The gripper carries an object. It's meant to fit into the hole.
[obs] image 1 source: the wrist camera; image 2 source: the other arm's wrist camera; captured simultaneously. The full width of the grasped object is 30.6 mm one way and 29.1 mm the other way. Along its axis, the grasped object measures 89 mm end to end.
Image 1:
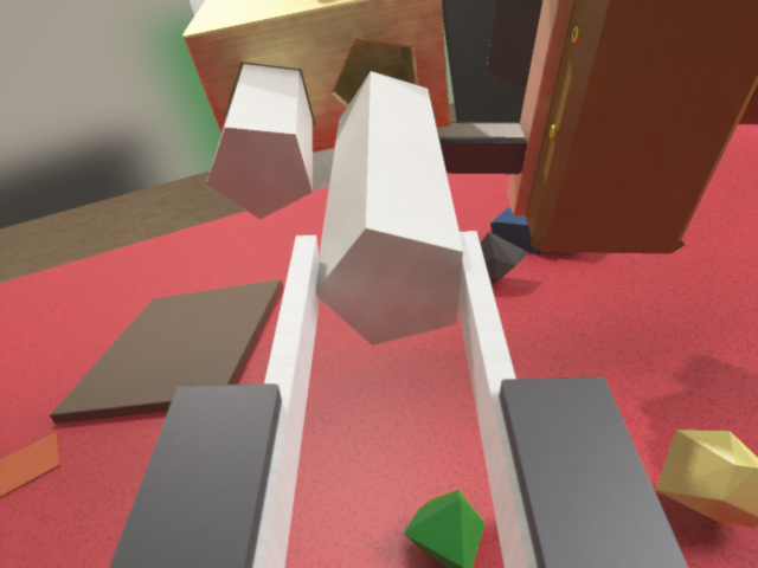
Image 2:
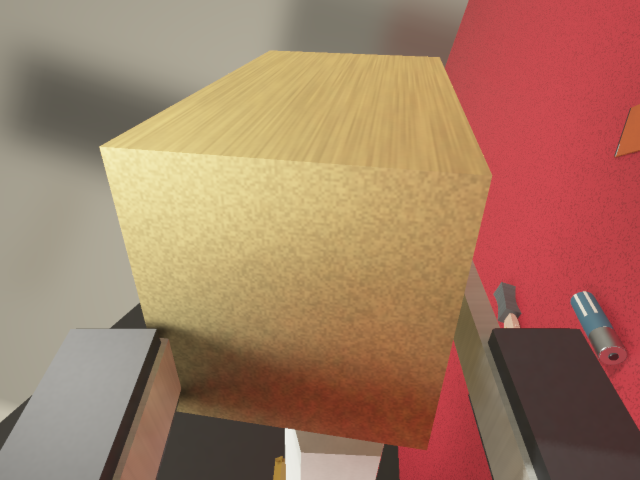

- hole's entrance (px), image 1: (378, 83)
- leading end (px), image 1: (387, 118)
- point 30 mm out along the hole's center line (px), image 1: (388, 117)
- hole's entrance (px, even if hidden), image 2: (328, 340)
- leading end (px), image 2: (340, 404)
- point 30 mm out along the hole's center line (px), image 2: (326, 421)
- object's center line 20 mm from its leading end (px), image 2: (336, 444)
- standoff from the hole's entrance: 22.3 mm
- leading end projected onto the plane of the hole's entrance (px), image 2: (344, 342)
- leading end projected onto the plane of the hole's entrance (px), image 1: (380, 93)
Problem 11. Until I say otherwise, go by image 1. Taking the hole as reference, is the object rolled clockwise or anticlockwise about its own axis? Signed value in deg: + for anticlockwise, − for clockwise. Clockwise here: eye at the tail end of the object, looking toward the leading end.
-8
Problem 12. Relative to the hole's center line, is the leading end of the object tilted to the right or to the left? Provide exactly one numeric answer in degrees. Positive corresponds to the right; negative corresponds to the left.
+5
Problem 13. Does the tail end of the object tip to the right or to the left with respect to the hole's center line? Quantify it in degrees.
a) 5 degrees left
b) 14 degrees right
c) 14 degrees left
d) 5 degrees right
a
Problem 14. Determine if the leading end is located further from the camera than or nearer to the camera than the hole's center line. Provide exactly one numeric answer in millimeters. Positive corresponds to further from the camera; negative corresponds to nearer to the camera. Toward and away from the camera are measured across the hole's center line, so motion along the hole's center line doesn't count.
+3.6
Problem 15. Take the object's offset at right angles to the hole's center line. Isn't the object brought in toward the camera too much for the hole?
No
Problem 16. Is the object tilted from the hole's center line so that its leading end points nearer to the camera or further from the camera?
further
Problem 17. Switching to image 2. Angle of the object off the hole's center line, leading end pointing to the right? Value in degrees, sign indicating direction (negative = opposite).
+2
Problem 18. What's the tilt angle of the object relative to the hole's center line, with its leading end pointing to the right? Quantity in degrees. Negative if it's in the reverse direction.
+2
